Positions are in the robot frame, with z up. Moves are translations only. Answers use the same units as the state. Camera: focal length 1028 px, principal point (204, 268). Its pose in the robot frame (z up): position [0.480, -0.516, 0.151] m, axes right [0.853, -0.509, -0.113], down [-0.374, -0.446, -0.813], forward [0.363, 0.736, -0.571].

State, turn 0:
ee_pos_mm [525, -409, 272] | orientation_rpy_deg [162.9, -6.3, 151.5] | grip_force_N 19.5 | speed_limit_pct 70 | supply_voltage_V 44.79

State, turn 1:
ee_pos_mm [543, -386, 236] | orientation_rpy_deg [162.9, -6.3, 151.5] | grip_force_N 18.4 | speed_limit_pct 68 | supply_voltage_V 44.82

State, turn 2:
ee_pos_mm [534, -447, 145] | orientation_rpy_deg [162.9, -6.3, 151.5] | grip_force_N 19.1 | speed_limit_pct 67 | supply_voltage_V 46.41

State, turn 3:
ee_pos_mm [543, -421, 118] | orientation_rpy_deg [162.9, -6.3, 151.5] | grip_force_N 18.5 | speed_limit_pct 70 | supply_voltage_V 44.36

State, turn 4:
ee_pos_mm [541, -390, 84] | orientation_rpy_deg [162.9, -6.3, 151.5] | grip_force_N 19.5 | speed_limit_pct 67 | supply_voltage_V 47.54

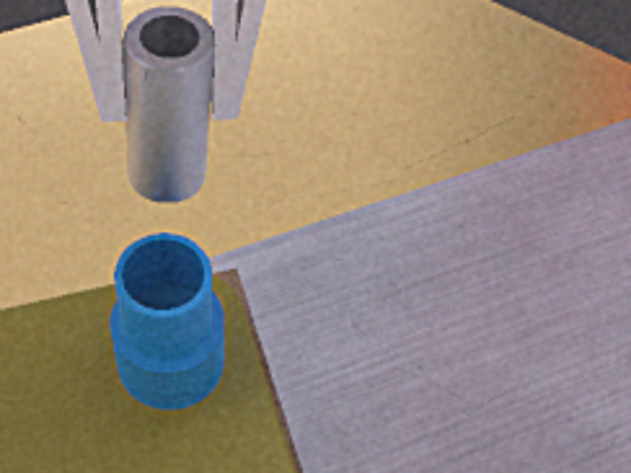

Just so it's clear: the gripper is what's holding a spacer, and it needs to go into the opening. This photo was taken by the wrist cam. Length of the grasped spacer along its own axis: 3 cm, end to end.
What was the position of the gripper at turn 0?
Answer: [525, -409, 272]
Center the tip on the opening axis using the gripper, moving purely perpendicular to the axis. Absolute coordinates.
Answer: [533, -401, 78]
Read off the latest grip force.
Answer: 19.5 N
